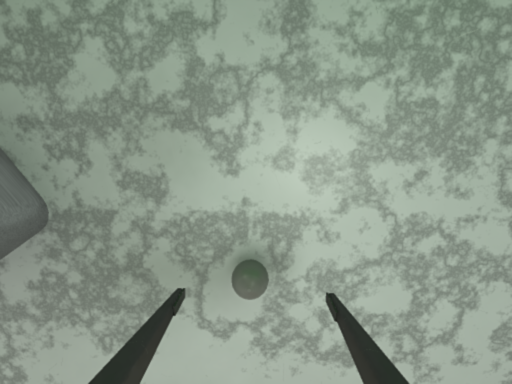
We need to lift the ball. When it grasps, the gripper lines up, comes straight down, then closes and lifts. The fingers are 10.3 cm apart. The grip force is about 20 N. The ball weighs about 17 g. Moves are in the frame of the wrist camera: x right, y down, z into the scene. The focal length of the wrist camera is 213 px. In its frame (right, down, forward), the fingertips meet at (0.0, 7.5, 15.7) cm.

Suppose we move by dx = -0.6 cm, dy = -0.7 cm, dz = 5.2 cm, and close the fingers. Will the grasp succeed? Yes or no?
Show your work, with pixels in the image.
Open fingertips: (197, 260) and (302, 263)
Their height above the table: 2.1 cm
Way in: clear.
The fingers overlap it by 0.8 cm from their tips.
They only catch its edge, so the first finger pushes it aside.
Answer: No
